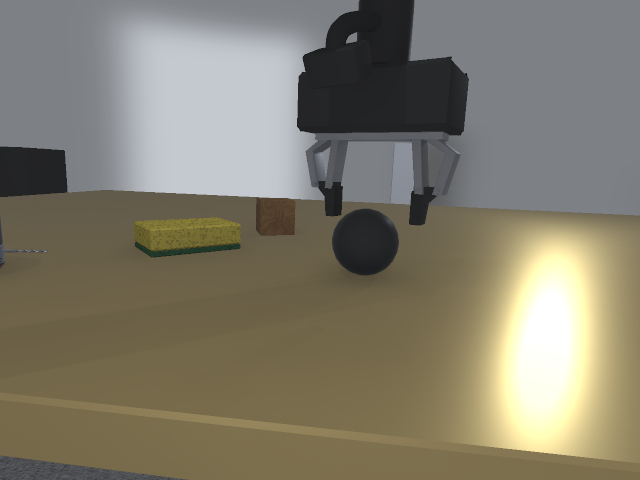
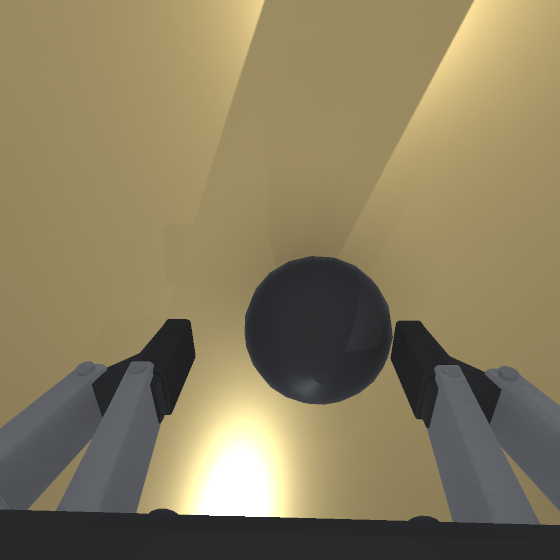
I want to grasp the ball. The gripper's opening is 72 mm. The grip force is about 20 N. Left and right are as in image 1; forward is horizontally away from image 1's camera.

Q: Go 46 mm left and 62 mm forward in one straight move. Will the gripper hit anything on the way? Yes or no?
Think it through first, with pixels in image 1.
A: Path of the gripper's tip: [372, 219] to [321, 210]
Height above the table: 54 mm to 54 mm
After 30 mm, a finger hits the ball at [387, 218].
Answer: Yes
